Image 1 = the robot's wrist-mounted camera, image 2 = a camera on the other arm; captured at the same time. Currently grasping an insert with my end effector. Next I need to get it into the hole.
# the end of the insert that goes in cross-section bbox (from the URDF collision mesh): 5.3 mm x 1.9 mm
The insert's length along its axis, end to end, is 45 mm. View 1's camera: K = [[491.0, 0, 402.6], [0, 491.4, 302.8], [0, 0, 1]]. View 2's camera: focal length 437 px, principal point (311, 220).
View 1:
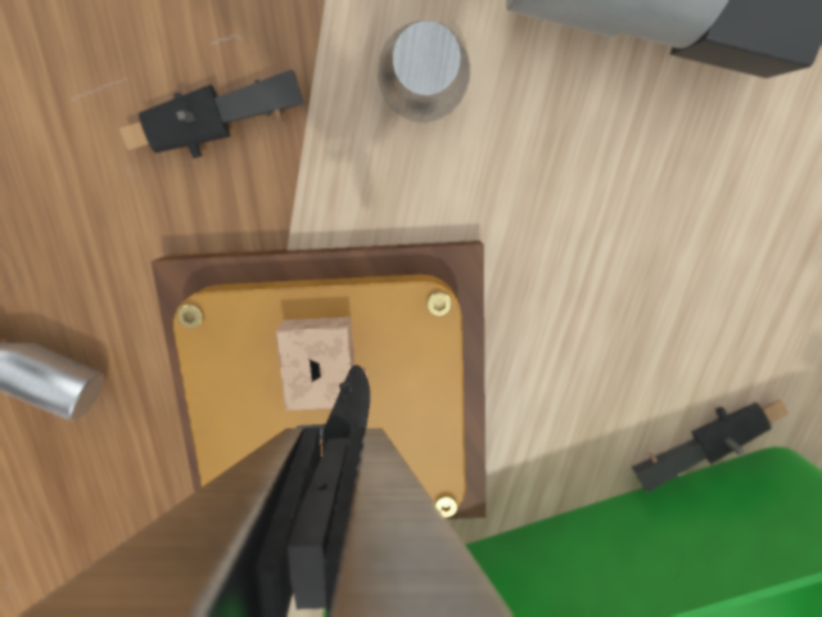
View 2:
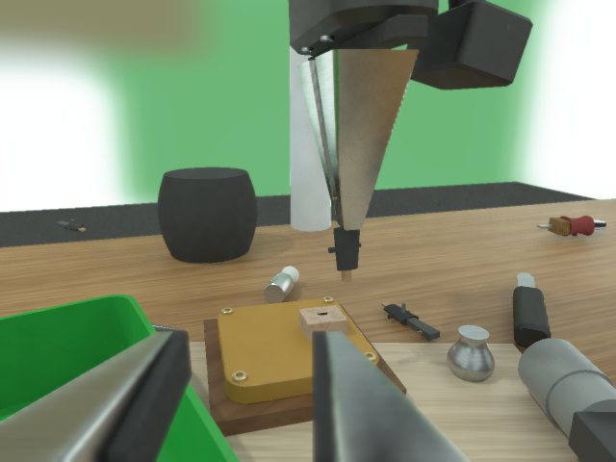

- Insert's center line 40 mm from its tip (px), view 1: (319, 538)
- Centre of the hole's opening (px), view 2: (322, 313)
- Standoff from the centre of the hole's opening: 22 mm
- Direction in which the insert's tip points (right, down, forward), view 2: [0.03, 0.97, 0.23]
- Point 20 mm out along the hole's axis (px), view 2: (323, 275)
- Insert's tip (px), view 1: (362, 376)
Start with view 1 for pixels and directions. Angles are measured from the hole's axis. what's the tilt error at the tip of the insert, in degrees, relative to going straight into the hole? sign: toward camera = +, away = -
+2°
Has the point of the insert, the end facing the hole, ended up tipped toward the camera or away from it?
Toward the camera
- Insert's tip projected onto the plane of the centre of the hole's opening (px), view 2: (346, 324)
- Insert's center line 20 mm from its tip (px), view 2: (347, 238)
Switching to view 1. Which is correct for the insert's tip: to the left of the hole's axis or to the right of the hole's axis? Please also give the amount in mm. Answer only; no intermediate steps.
Right, 10 mm
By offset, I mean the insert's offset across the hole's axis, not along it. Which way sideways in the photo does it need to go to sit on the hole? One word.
left
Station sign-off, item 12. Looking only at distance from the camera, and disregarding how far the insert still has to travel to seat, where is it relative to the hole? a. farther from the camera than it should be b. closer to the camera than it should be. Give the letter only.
b
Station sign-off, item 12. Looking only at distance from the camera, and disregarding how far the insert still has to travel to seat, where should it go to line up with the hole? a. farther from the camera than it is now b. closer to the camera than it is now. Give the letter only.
a
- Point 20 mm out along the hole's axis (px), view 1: (297, 411)
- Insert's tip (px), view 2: (347, 281)
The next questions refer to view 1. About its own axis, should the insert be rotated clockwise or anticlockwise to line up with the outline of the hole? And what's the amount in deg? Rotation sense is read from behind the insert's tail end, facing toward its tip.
Clockwise, 2 degrees
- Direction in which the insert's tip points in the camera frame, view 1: [0.04, -0.29, 0.96]
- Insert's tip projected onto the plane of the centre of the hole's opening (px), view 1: (370, 337)
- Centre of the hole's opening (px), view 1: (315, 370)
